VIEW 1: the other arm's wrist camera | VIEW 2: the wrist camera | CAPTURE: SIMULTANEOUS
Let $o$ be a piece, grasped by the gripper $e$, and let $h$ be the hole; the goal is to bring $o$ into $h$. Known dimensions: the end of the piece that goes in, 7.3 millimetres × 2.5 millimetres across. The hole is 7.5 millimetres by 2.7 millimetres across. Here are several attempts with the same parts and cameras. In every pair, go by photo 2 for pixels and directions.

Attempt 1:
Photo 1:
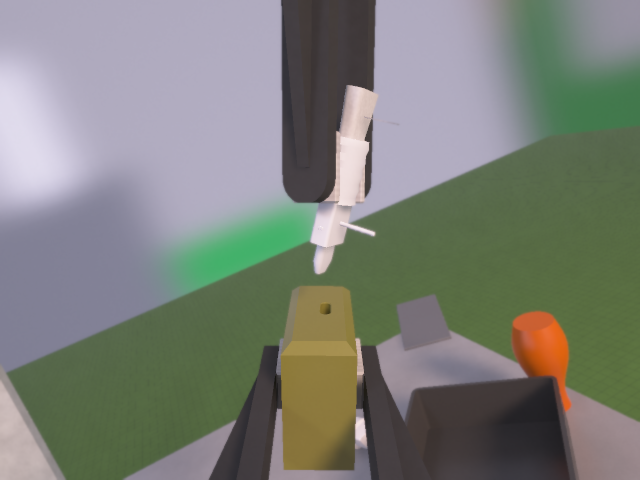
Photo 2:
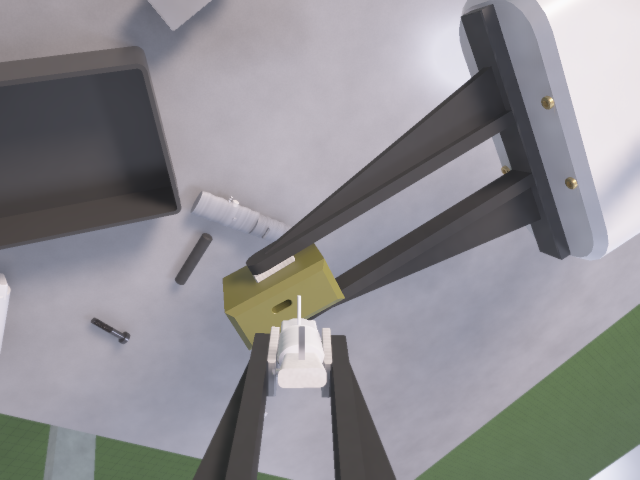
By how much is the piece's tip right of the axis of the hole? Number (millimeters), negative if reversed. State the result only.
3.6
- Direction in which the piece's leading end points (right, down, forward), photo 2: [-0.07, -0.13, 0.99]

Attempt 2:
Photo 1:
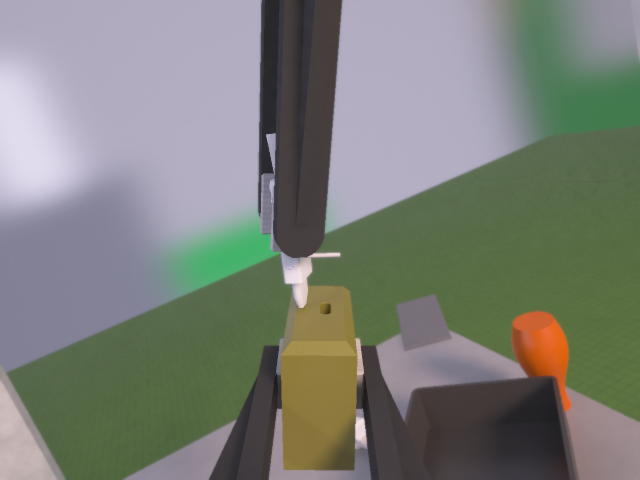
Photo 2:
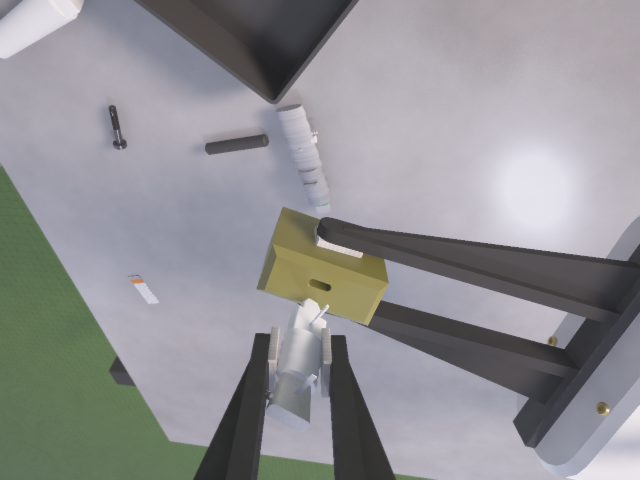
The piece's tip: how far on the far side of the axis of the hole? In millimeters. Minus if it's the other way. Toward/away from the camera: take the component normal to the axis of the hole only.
6.0
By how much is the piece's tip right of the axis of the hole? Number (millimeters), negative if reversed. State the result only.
-2.0
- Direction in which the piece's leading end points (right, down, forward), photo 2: [0.11, -0.50, 0.86]
